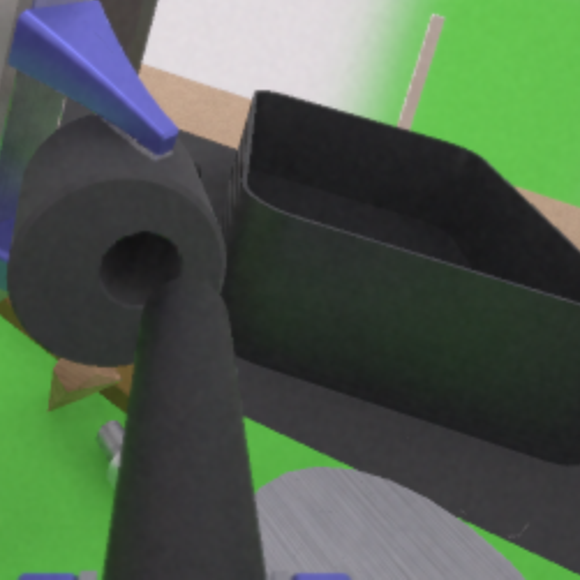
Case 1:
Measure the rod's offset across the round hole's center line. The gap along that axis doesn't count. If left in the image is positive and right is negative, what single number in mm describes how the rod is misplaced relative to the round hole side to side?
-6.5 mm
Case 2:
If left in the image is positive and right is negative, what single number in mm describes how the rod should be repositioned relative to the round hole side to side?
+6.5 mm
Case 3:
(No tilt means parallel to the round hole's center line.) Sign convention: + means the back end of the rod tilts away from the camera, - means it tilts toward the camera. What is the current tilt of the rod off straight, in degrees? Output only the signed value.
-14
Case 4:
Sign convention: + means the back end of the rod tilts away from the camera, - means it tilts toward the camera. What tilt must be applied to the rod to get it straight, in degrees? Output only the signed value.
+14
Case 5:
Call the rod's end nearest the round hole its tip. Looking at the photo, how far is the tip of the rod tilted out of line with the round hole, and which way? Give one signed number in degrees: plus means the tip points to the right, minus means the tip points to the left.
7°
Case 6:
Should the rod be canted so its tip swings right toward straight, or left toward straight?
Left
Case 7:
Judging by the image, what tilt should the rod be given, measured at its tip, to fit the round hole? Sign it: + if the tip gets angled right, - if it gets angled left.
-7°
